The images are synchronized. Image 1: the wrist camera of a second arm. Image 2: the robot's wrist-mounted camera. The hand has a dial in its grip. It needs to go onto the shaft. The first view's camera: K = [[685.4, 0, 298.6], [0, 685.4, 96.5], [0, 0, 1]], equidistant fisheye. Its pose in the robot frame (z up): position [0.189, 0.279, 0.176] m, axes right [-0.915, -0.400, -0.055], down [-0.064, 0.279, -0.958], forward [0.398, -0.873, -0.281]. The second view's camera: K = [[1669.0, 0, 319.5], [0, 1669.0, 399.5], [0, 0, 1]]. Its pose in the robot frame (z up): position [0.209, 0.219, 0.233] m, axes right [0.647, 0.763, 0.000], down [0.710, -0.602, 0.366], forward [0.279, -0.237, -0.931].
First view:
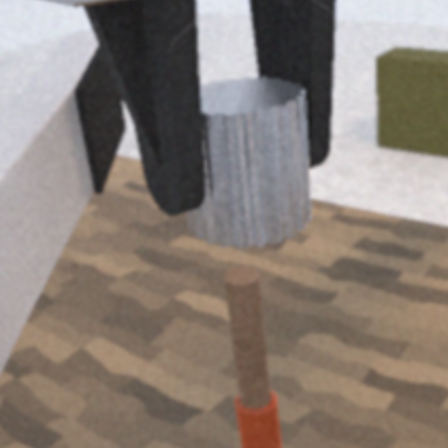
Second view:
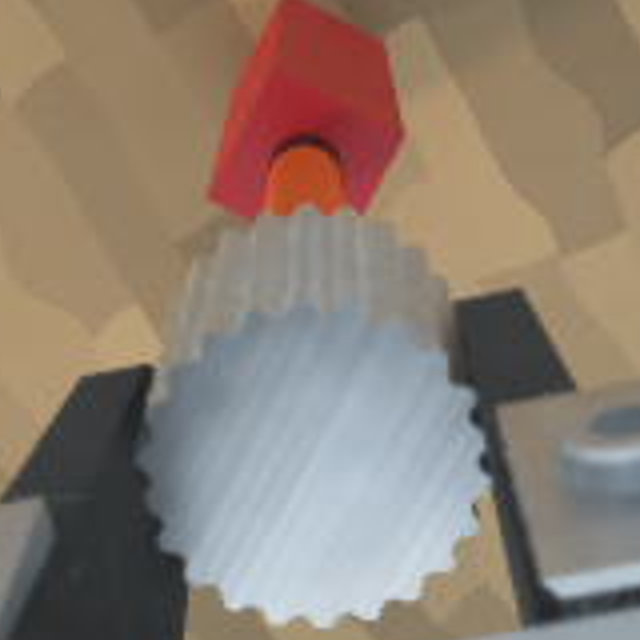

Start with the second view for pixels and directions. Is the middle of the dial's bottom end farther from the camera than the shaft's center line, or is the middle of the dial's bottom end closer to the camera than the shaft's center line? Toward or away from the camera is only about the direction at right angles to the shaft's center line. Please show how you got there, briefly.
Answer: The second view: leading end at [314, 346], shaft at [296, 410]
The first view: leading end at [249, 218], shaft at [241, 275]
Let g be the gap along the axis, d the offset away from the second view's camera, and s the offset to the right in the second view
s ≈ 1.2 mm
In the second view it looks -4.3 mm out along the axis: 0.37 g + 0.93 d - 0.01 s = -4.3
In the first view it looks 8.9 mm out along the axis: 0.86 g + 0.49 d - 0.15 s = 8.9
Solving: g = 17.1 mm, d = -11.4 mm
Final answer: closer
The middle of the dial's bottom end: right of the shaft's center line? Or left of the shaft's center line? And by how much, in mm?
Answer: right, 1.2 mm
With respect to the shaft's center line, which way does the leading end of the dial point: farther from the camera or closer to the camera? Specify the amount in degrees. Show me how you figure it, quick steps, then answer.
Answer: Leading end at [314, 346]
20 mm back along its center line: [313, 467]
If it were straight, that would be at [313, 467]
The difference has a component of 0.0 px farther from the camera
At about 16.38 px/mm, that's 0.0 / 16.38 = 0.0 mm
Its tail end leans asin(0.0 / 20) = 0° that way
Final answer: 0 degrees
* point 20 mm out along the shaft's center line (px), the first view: [231, 176]
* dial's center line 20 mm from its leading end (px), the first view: [238, 98]
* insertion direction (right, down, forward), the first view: [0.06, 0.96, 0.28]
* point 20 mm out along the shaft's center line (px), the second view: [292, 520]
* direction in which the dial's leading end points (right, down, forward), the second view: [0.00, -0.37, 0.93]
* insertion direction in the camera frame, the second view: [0.00, -0.37, 0.93]
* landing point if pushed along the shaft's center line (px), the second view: [315, 271]
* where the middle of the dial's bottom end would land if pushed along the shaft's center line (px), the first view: [258, 308]
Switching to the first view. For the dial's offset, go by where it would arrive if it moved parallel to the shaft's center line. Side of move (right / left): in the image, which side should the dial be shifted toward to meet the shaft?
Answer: Left
